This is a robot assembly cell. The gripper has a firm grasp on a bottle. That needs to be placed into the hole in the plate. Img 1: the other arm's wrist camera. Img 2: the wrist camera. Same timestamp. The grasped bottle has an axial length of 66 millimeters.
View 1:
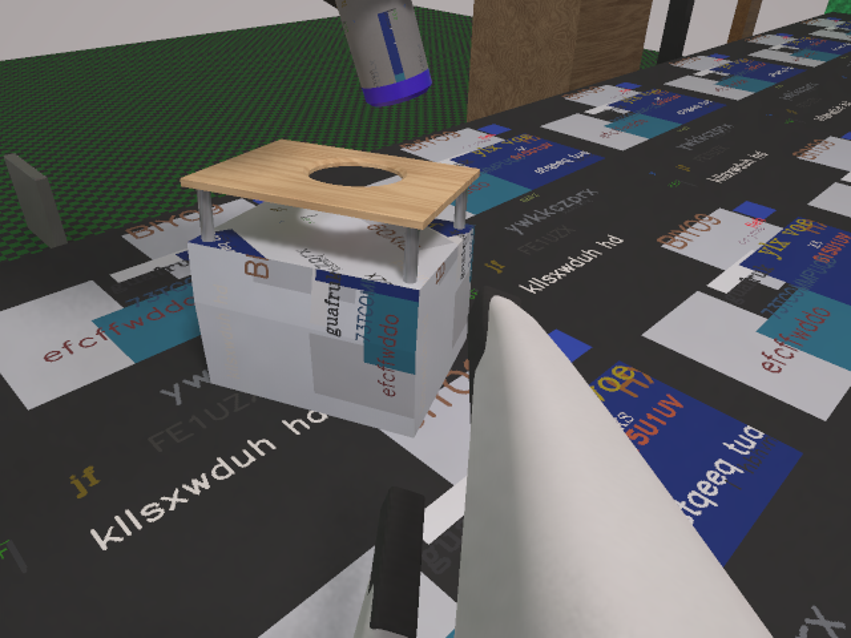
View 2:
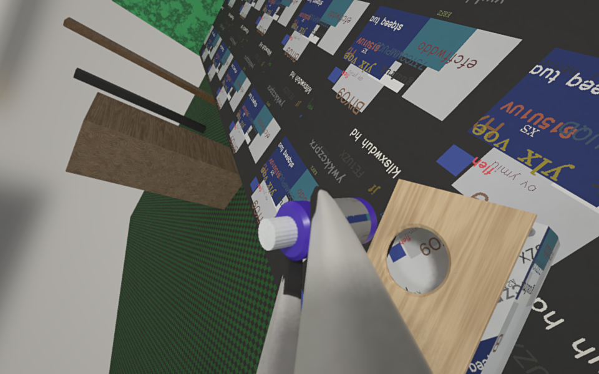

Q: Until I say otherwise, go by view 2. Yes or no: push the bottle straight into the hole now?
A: No. Swing the bottle's tail end 18° up in the image and 6° away from the camera, pivoting on its leading end. Shift the bottle 12 mm down in the image and 24 mm toward the camera. Then slide it straight in.
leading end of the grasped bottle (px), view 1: (400, 96)
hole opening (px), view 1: (355, 171)
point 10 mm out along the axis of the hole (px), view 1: (355, 146)
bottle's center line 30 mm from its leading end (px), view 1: (378, 19)
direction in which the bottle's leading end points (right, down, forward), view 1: [0.26, 0.83, 0.49]
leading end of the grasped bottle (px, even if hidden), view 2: (358, 220)
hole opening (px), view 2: (412, 258)
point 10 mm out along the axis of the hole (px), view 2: (403, 255)
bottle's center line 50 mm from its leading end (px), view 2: (294, 230)
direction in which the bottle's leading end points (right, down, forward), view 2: [0.77, -0.01, 0.64]
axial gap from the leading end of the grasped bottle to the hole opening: 26 mm
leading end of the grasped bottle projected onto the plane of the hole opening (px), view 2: (383, 229)
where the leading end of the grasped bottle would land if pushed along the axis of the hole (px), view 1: (397, 159)
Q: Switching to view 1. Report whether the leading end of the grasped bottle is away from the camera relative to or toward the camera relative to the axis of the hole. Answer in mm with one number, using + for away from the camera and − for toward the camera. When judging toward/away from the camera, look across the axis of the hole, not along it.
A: 21
